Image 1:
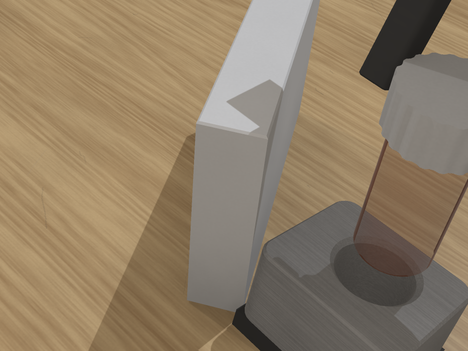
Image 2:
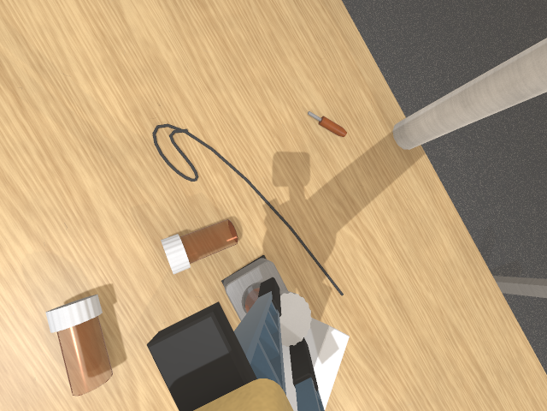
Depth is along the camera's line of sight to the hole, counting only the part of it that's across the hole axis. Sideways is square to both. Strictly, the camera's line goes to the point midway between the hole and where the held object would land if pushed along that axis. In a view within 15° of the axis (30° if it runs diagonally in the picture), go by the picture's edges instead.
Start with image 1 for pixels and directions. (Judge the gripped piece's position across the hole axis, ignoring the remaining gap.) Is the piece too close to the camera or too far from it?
Too far
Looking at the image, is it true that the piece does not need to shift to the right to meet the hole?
Yes
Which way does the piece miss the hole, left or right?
right
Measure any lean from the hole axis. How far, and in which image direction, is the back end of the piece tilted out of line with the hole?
2° to the left
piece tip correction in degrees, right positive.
-2
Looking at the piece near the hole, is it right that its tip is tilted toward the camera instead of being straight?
No
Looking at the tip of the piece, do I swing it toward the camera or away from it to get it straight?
Toward
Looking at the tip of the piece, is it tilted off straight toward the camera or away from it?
Away
